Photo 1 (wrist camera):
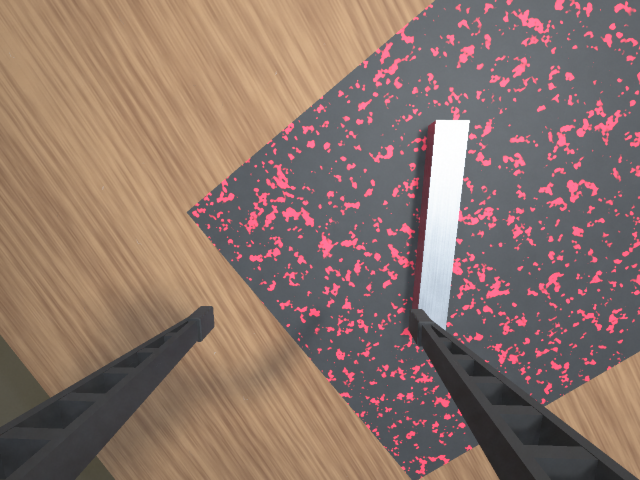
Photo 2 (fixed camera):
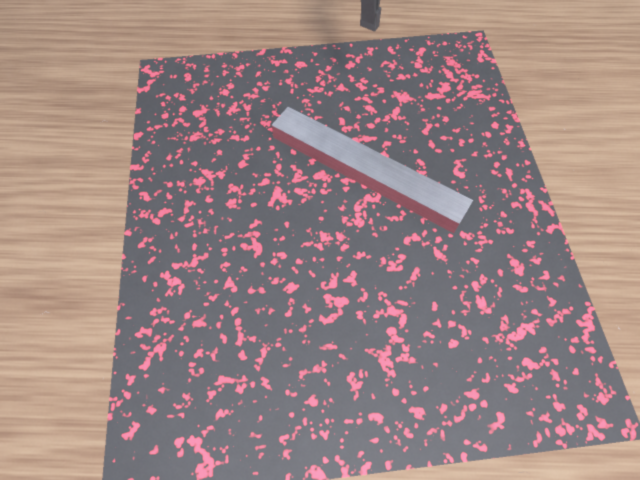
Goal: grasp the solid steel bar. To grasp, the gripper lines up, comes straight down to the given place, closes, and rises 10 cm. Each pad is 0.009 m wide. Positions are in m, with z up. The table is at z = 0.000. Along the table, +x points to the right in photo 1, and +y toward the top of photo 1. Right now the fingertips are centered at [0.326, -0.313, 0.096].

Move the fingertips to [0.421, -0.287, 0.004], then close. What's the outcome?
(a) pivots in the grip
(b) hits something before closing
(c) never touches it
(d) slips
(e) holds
e
